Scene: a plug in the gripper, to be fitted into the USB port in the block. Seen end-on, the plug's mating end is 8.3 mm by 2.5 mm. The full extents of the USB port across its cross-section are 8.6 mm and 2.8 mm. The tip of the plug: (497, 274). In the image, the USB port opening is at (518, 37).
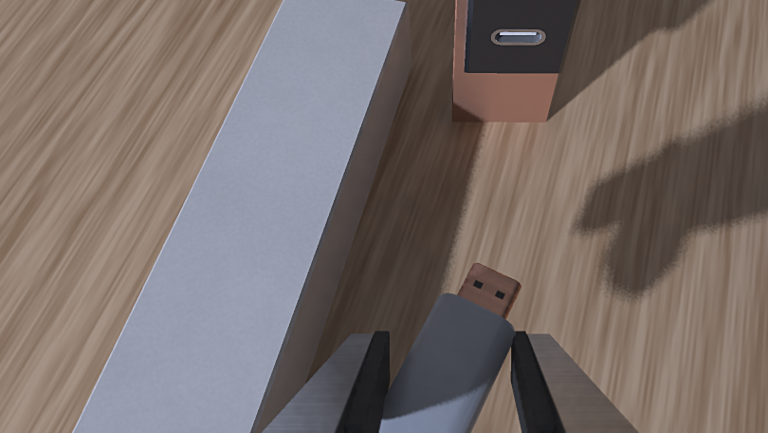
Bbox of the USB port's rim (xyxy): [495, 31, 541, 42]
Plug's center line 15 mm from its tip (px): (454, 361)
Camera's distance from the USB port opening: 12.4 cm
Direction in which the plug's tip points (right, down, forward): [0.45, -0.77, 0.45]
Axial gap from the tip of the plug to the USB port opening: 44.7 mm
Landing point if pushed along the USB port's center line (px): (487, 49)

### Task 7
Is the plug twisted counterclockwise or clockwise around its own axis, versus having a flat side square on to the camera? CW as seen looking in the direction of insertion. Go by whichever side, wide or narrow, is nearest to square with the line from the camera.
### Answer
Counterclockwise

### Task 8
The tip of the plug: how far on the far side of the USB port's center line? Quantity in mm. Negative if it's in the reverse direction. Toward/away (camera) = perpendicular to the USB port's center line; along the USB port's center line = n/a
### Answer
+2.9

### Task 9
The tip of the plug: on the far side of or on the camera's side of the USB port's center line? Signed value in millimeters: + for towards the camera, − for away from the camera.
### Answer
-2.9

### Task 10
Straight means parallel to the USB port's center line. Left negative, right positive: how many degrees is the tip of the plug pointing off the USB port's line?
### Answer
26.9°

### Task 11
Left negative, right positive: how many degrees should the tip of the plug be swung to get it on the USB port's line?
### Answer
-26.9°

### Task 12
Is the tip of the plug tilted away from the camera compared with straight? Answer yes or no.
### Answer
yes
